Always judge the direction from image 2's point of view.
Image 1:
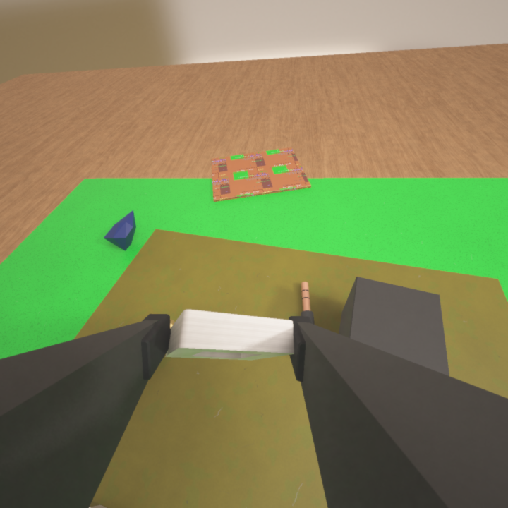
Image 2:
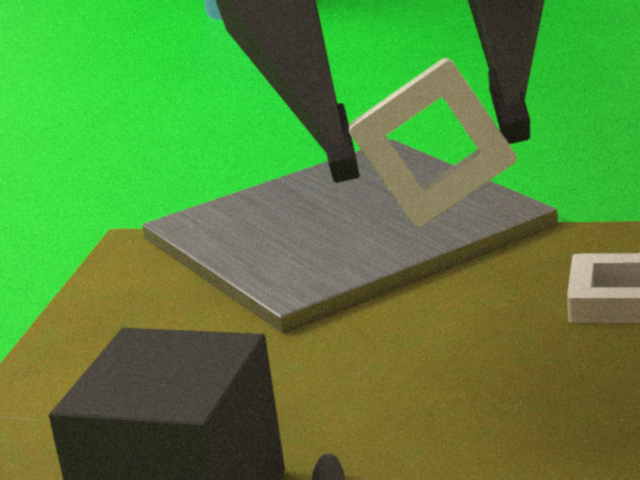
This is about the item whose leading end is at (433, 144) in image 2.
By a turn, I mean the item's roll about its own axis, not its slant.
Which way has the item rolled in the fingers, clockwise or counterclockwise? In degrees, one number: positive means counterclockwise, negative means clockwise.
22
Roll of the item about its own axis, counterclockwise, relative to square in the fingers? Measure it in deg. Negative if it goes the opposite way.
22
